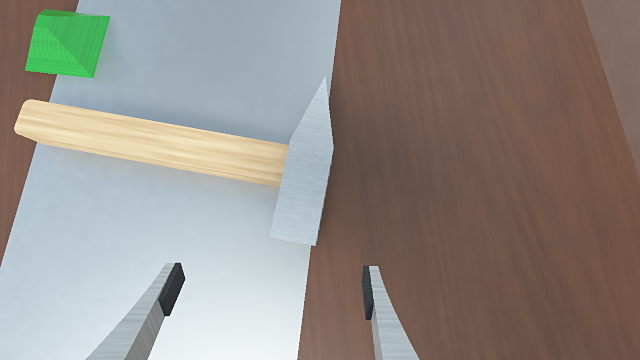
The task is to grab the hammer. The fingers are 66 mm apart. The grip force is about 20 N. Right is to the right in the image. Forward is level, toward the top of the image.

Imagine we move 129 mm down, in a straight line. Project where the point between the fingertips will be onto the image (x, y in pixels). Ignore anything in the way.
(297, 263)

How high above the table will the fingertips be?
-11 mm

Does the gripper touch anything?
Yes.

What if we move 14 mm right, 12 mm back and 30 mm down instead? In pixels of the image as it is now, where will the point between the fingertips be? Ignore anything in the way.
(312, 297)

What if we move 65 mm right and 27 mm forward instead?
(443, 199)

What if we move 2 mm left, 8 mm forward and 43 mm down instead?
(281, 251)

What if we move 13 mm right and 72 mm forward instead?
(309, 91)

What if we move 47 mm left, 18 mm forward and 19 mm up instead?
(123, 218)

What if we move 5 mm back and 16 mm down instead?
(277, 281)

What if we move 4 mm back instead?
(272, 283)

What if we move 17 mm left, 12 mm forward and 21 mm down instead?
(241, 240)
